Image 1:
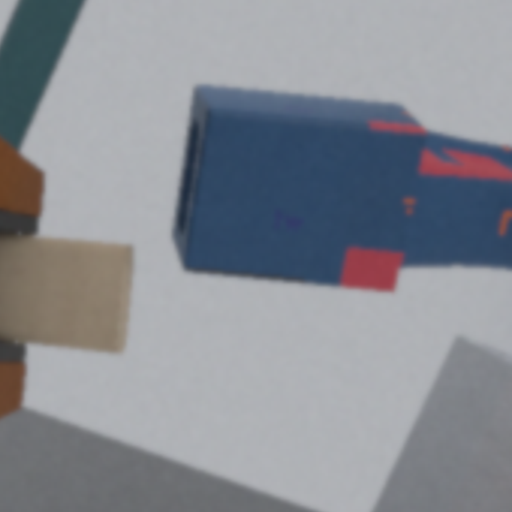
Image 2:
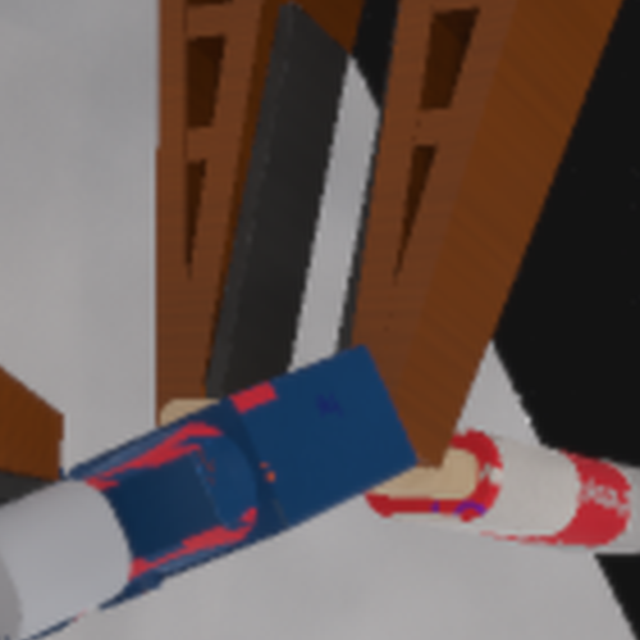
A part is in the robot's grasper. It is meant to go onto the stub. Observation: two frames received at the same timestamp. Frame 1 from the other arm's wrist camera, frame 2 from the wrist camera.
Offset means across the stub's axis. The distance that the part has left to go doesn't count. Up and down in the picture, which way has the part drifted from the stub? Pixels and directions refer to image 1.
Up
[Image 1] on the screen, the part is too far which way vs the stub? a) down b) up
b
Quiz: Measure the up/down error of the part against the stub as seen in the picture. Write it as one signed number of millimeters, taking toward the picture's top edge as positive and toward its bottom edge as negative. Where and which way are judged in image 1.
+11.1 mm
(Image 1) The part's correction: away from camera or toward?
Toward the camera.
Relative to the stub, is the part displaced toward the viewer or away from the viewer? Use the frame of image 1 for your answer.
Away from the viewer
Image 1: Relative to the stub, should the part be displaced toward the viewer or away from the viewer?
Toward the viewer
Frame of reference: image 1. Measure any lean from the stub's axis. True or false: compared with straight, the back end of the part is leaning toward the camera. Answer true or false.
false
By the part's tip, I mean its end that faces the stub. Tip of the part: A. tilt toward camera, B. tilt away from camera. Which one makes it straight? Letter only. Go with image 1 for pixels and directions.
B
